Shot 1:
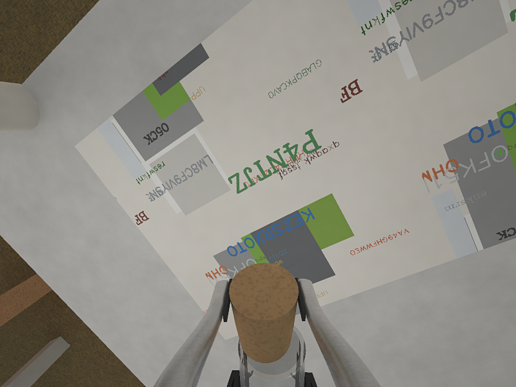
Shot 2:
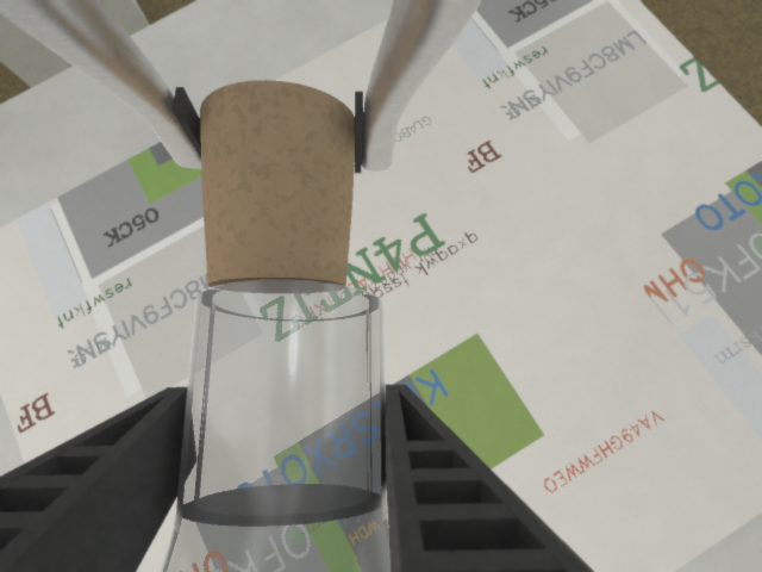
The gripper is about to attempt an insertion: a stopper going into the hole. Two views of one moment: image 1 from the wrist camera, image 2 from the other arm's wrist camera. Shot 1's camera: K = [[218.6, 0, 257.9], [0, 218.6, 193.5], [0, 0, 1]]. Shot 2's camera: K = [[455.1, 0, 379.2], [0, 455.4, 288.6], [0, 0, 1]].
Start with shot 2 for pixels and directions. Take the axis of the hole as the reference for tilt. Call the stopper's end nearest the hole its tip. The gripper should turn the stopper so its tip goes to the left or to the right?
So the tip goes to the left.
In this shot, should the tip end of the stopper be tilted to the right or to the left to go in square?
It should be tilted to the left.
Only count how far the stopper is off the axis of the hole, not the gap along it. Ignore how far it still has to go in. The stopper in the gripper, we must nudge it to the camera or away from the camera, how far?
To the camera, 2.7 mm.
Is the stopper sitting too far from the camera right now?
Yes
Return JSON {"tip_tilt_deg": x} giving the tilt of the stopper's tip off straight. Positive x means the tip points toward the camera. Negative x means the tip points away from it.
{"tip_tilt_deg": -8}
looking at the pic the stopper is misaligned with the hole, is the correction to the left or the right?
to the right
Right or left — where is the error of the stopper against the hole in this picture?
Left
